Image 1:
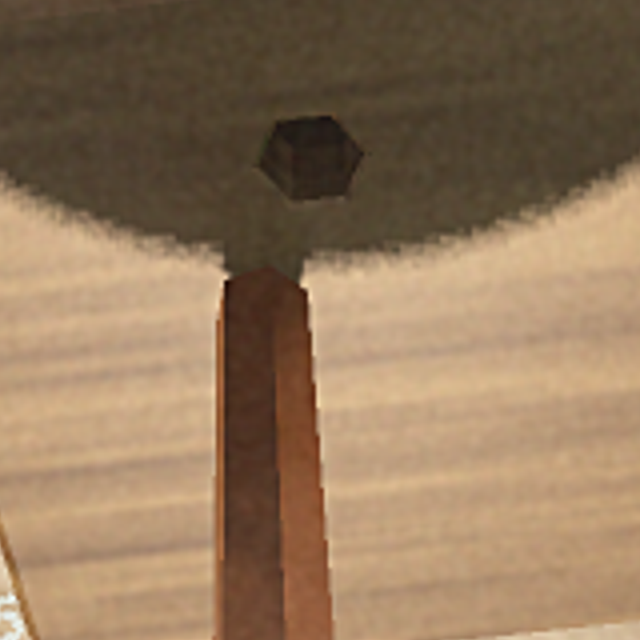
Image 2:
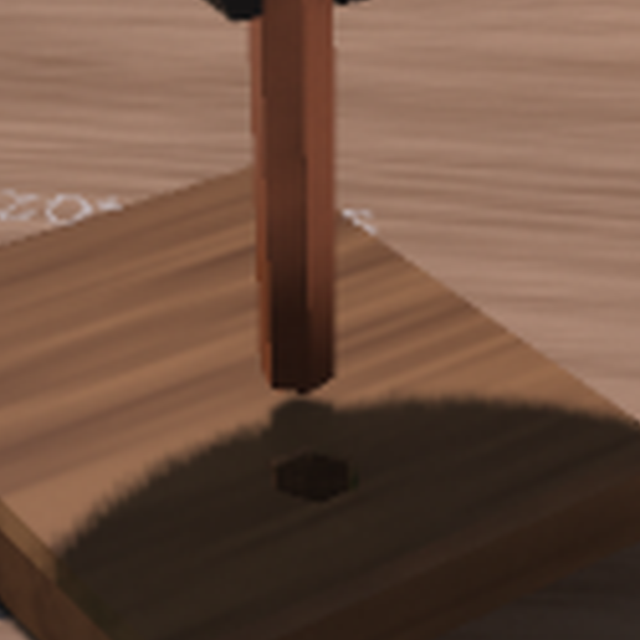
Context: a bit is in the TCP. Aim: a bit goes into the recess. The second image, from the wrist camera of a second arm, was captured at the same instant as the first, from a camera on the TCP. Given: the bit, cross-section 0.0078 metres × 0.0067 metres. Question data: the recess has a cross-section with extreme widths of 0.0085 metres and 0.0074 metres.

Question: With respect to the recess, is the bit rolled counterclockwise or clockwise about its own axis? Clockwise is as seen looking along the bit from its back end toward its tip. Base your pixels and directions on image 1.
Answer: counterclockwise

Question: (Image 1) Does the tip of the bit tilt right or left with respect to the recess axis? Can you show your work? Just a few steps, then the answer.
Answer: Tip at (262, 302)
30 mm back along its center line: (270, 559)
If it were straight, that would be at (243, 562)
The difference has a component of 26.3 px right
At about 15.5 px/mm, that's 26.3 / 15.5 = 1.7 mm
Its back end leans asin(1.7 / 30) = 3° that way, so its tip points left
Final answer: left

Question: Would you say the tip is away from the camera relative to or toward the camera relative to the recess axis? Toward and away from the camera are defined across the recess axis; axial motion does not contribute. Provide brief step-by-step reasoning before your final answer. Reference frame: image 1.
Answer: Image 1: tip at (262, 302), recess at (310, 162)
Image 2: tip at (298, 375), recess at (314, 473)
Let g be the gap along the axis, d the offset away from image 1's camera, and s the offset to the right in image 1
s ≈ -3.3 mm
In image 1 it looks 11.4 mm out along the axis: 0.49 g + 0.87 d + 0.02 s = 11.4
In image 2 it looks 9.7 mm out along the axis: 0.81 g + 0.53 d - 0.27 s = 9.7
Solving: g = 3.6 mm, d = 11.2 mm
Final answer: away

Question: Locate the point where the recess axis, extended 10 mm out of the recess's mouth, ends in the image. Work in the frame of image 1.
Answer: (309, 228)

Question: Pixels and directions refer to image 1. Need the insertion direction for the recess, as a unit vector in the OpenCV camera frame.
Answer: [-0.03, -0.51, 0.86]

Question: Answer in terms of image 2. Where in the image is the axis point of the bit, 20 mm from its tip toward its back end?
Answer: (294, 201)

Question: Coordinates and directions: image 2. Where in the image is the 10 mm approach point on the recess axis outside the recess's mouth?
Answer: (317, 388)

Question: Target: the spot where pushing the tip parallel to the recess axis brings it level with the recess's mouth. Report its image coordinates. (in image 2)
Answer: (297, 406)

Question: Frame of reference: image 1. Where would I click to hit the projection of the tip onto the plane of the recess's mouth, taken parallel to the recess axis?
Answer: (264, 277)
